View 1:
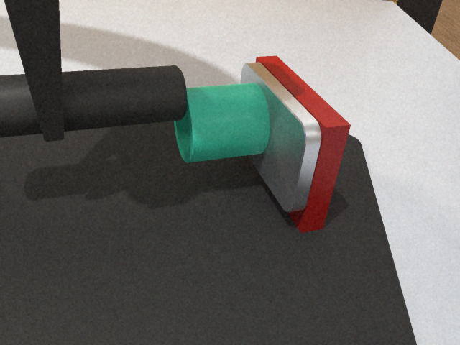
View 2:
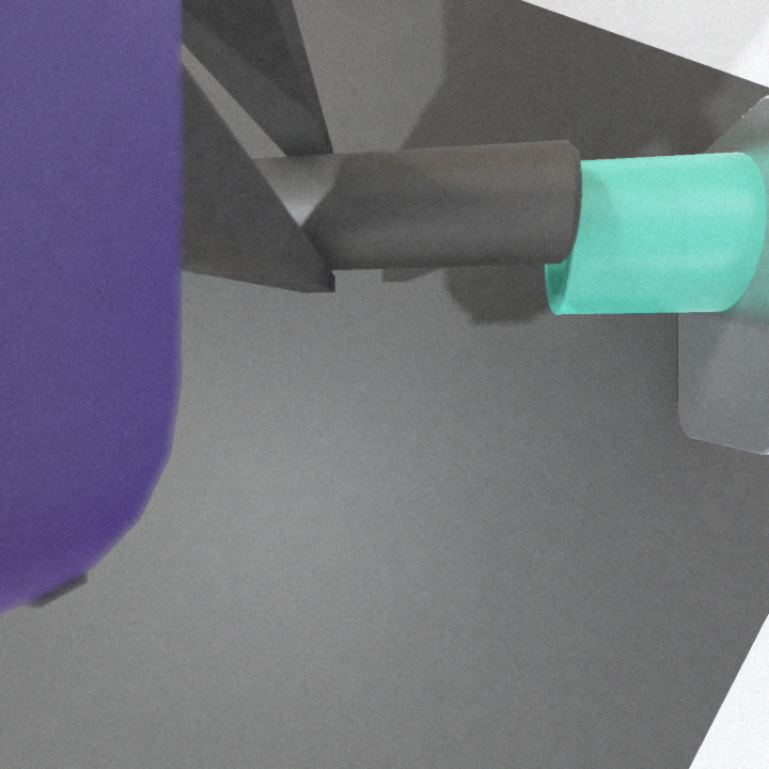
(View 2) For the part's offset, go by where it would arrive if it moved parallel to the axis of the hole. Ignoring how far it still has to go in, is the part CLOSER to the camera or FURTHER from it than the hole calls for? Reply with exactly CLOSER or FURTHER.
CLOSER
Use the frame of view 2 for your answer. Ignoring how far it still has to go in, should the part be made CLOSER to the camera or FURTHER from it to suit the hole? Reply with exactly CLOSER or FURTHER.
FURTHER
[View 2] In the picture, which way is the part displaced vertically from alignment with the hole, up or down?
Up
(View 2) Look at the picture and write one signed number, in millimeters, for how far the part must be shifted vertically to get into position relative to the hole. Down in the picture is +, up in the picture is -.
+10 mm
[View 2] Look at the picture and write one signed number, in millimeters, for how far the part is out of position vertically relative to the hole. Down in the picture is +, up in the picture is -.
-10 mm
